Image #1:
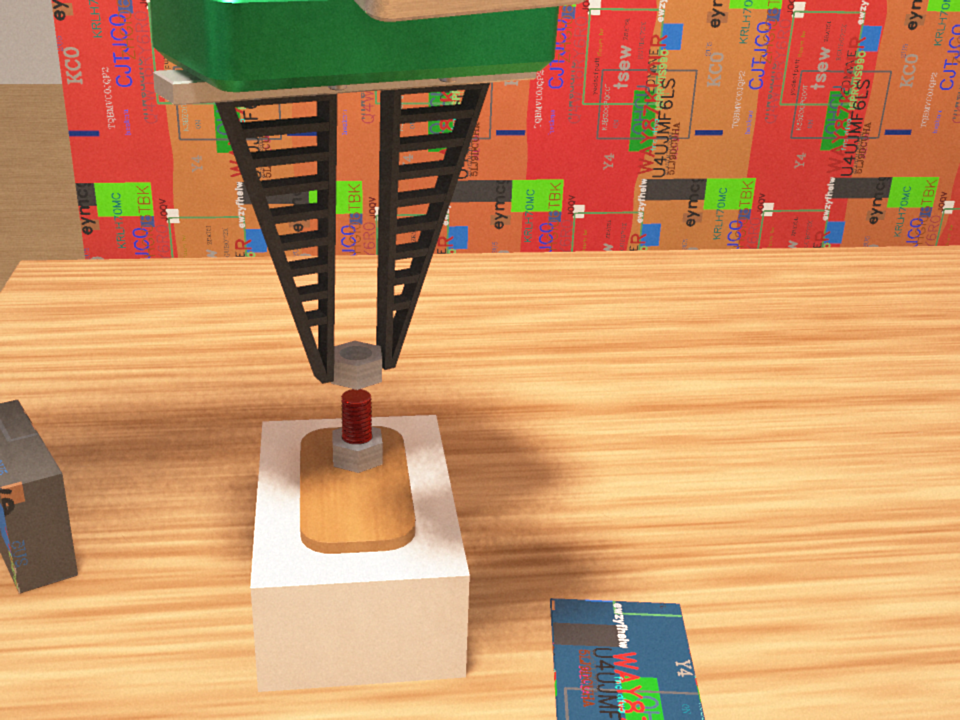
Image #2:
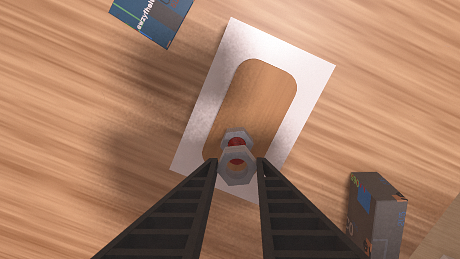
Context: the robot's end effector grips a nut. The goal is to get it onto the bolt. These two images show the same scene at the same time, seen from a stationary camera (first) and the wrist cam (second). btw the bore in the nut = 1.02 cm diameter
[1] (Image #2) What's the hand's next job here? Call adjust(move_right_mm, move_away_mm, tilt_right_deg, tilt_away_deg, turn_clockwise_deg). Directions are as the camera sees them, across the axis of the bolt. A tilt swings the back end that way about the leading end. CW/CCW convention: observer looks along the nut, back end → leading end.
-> adjust(0.0, 0.1, 0, 0, 0)
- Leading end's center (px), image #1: [356, 376]
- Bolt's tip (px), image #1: [356, 395]
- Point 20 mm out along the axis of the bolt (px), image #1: [355, 339]
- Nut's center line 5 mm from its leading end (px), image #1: [356, 362]
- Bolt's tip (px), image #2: [236, 156]
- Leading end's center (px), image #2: [236, 161]
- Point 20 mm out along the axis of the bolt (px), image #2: [236, 174]
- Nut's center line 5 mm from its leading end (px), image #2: [236, 165]
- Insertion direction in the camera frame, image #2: [0.02, -0.29, 0.96]
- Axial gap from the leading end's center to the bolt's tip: 6.7 mm
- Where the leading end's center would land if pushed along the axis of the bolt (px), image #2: [236, 156]
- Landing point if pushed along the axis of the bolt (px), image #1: [356, 395]
